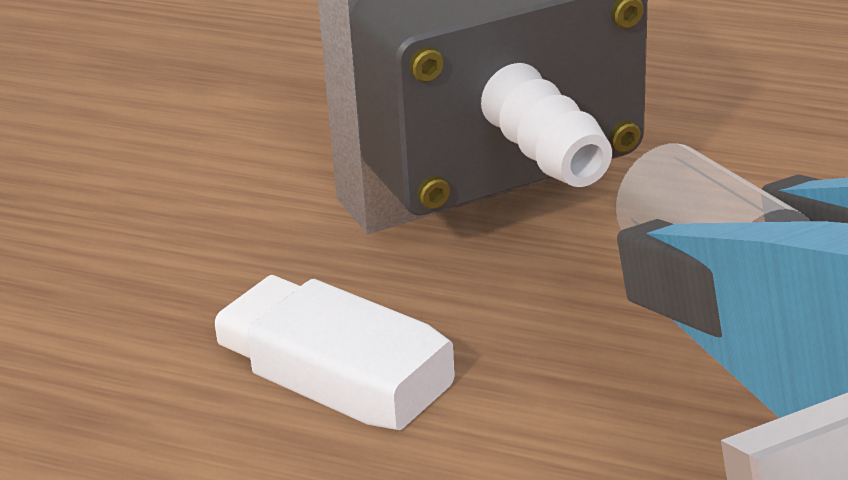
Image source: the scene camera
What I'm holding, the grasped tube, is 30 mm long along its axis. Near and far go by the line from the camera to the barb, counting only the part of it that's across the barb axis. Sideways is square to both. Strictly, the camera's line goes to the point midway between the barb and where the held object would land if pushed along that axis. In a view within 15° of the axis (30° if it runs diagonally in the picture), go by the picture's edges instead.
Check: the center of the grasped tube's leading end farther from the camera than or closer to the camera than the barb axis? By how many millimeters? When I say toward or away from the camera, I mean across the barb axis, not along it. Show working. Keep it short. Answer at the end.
Leading end at (661, 194), barb at (586, 161)
Gap along the axis ≈ 15.5 mm
Pushed straight on, it lands at (614, 154)
Its miss has a component of 16.4 px farther from the camera
Scale that way ≈ 4.18 px/mm
Offset = 16.4 / 4.18 = 3.9 mm
Answer: 3.9 mm farther
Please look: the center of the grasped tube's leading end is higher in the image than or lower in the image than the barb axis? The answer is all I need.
Higher
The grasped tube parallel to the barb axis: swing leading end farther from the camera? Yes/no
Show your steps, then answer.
If it were straight, the grasped tube would be seen about 45° from end-on
It's seen about 41° from end-on
Its back end leans 45 - 41 = 4° closer to the camera, so its leading end points farther from the camera
Answer: No
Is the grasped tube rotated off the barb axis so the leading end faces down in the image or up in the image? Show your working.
Leading end at (661, 194)
10 mm back along its center line: (695, 216)
If it were straight, that would be at (694, 222)
The difference has a component of 5.2 px up in the image
At about 6.09 px/mm, that's 5.2 / 6.09 = 0.9 mm
Its back end leans asin(0.9 / 10) = 5° that way, so its leading end points down in the image
Answer: Down
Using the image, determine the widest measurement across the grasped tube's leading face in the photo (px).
110
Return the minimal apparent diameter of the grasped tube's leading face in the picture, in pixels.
82
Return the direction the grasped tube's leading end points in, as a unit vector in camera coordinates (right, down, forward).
[-0.44, -0.38, 0.81]
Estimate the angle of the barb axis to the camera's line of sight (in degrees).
42
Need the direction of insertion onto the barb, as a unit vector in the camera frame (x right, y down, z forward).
[-0.43, -0.48, 0.76]
